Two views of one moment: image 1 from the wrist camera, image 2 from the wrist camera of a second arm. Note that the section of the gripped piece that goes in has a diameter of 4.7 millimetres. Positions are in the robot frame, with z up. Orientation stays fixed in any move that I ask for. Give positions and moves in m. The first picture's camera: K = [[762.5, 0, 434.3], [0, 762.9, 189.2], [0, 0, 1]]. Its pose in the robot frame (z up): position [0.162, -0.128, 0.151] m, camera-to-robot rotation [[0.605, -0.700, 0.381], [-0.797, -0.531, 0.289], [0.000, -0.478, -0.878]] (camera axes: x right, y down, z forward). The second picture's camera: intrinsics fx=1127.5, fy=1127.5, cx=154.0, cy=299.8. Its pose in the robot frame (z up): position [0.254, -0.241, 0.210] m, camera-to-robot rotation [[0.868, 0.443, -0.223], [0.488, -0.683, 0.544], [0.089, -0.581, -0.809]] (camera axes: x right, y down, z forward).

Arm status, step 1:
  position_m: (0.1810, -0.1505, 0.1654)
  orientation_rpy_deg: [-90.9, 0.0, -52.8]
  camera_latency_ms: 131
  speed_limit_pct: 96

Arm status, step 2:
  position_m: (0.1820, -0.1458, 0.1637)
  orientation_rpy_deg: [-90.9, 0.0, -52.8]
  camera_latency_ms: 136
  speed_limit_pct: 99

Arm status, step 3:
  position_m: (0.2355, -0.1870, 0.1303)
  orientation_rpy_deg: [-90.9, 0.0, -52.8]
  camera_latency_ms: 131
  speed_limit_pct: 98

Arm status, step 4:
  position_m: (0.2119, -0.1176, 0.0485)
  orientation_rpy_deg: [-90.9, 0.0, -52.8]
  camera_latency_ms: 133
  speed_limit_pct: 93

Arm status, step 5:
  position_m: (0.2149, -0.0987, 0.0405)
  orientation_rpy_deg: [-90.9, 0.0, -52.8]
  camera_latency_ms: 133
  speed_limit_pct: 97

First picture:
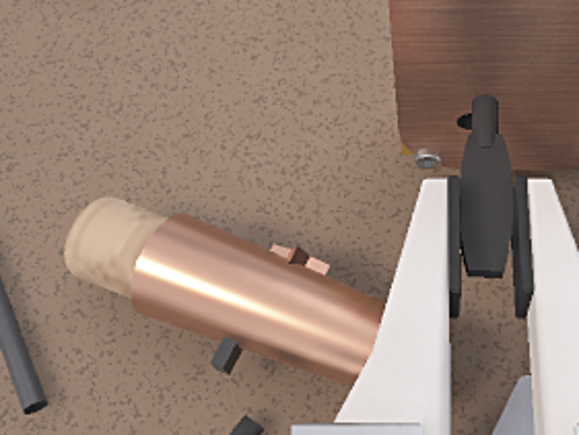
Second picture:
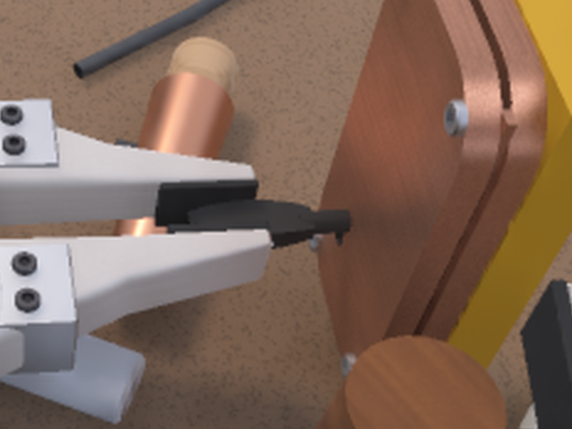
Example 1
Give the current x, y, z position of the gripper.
(0.2149, -0.0987, 0.0405)
